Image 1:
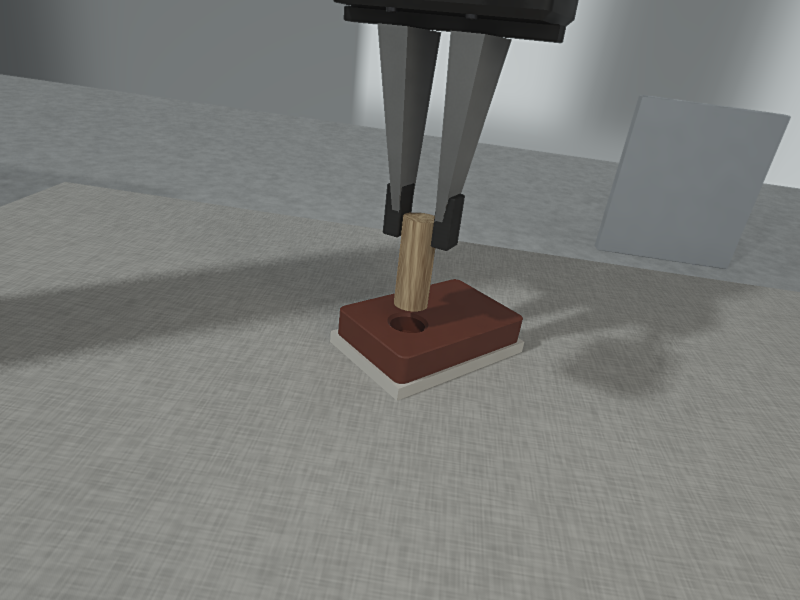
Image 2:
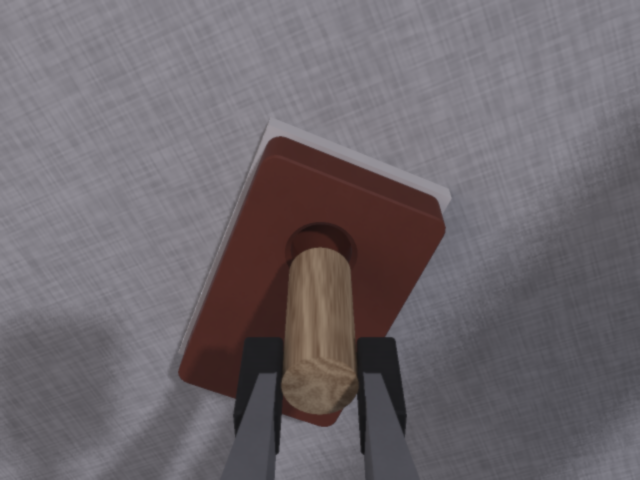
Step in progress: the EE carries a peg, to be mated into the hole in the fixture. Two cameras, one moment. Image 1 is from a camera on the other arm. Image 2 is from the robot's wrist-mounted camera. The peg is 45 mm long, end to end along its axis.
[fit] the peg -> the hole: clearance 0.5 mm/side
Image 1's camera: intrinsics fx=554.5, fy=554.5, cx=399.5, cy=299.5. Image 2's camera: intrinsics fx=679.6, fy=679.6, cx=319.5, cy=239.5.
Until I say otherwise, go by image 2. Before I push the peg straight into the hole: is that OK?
Yes. It's lined up and straight, so slide it straight in.
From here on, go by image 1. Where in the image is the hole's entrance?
(407, 322)
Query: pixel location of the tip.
(410, 303)
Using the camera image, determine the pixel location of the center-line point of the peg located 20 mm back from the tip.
(415, 266)
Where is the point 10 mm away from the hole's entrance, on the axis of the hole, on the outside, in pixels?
(410, 305)
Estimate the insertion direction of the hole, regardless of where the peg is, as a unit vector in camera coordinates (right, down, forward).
[-0.12, 0.89, 0.45]
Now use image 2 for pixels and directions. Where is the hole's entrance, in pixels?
(321, 254)
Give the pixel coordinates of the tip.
(320, 273)
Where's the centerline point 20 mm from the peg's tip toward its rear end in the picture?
(320, 317)
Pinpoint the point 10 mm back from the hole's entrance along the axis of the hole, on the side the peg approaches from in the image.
(320, 272)
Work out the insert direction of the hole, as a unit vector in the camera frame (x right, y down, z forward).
[0.03, -0.49, 0.87]
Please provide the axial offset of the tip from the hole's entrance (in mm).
10.7
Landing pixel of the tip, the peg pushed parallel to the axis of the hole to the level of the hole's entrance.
(321, 254)
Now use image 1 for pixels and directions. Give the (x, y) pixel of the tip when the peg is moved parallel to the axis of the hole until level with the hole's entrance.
(407, 322)
